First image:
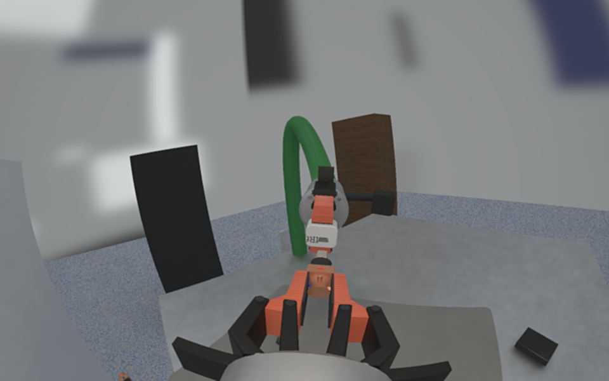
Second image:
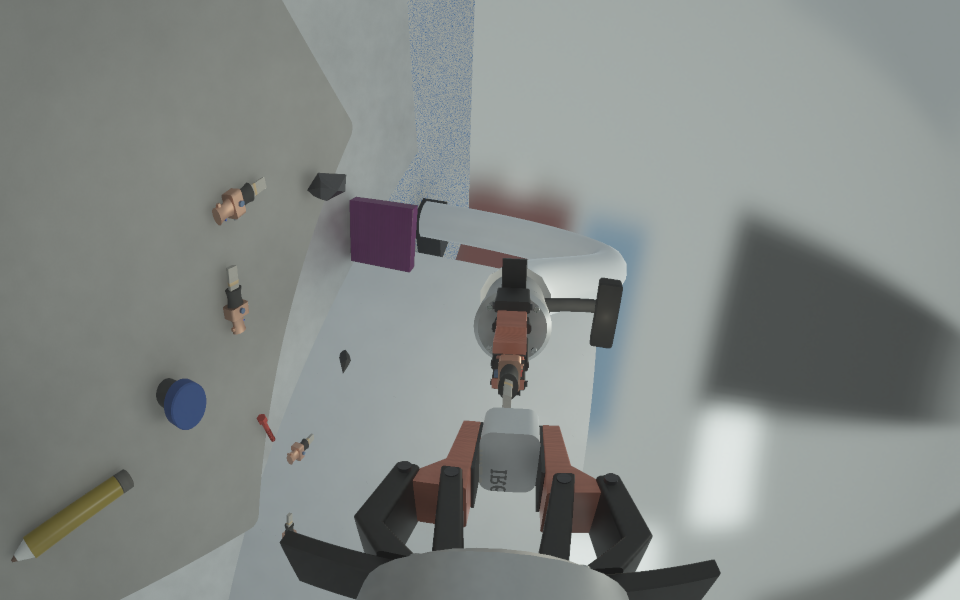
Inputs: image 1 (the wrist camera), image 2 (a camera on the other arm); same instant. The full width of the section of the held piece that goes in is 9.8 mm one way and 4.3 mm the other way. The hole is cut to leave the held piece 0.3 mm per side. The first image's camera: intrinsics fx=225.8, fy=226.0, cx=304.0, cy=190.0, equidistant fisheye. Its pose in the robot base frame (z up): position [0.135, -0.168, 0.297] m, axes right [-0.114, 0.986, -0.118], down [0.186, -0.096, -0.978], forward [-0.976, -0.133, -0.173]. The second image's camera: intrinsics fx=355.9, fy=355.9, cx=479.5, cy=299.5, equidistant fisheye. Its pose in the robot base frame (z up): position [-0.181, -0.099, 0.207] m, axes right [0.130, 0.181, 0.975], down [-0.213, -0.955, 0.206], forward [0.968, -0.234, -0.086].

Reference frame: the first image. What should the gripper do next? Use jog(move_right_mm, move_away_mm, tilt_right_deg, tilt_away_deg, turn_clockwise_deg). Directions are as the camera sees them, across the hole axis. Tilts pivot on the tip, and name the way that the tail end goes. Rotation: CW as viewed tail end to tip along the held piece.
jog(-0.1, 0.0, 0, 0, 0)
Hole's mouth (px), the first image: x=323, y=239
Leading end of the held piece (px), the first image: x=322, y=252
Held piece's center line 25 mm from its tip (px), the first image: x=320, y=268
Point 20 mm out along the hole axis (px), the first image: x=322, y=249
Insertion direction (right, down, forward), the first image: [0.11, -0.20, 0.97]
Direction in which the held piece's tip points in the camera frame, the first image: [0.11, -0.21, 0.97]
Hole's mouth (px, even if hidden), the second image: x=503, y=432
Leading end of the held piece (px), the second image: x=506, y=403
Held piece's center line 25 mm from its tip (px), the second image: x=508, y=380
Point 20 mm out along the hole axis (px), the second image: x=506, y=409
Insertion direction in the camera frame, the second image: [-0.11, 0.22, -0.97]
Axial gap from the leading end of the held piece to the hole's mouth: 26 mm
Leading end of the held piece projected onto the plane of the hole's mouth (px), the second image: x=503, y=432
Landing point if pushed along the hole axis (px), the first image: x=323, y=239

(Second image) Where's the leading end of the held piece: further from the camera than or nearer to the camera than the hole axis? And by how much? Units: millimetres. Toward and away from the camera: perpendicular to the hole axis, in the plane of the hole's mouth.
0 mm

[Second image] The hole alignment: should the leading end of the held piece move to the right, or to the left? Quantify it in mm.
0 mm
